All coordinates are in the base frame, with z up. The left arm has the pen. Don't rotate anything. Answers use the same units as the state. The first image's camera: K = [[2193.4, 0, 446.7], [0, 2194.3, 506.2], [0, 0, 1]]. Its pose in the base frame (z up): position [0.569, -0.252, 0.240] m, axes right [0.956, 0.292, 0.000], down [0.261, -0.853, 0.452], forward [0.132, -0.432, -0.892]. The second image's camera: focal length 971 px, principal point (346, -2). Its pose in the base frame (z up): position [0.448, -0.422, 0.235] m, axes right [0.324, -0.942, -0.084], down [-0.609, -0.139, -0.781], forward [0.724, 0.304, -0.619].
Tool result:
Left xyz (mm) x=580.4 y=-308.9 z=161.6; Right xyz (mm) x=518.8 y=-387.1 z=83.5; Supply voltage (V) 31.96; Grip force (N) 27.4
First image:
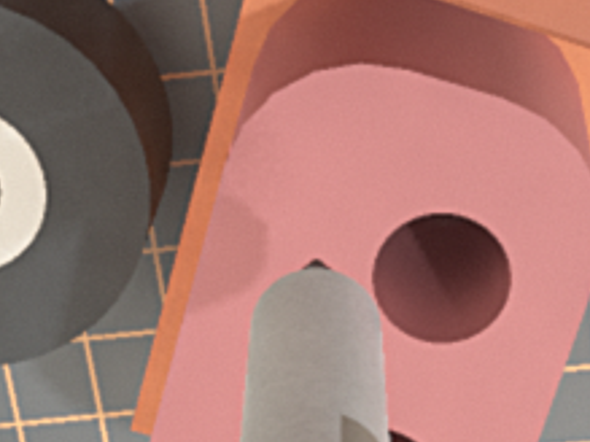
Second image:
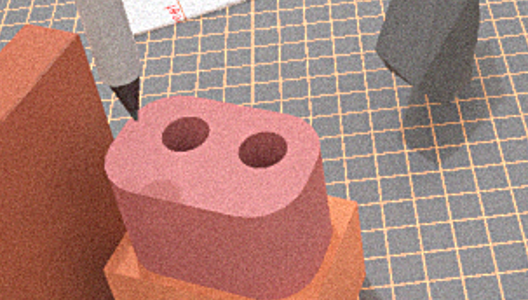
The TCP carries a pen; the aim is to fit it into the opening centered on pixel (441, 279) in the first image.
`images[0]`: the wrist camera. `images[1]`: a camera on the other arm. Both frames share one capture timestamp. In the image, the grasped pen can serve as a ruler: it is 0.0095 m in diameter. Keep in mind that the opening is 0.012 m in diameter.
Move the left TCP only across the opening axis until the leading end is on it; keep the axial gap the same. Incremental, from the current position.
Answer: x=11.4 y=-3.9 z=0.0
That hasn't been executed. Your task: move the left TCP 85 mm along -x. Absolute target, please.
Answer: x=495.4 y=-308.9 z=161.6
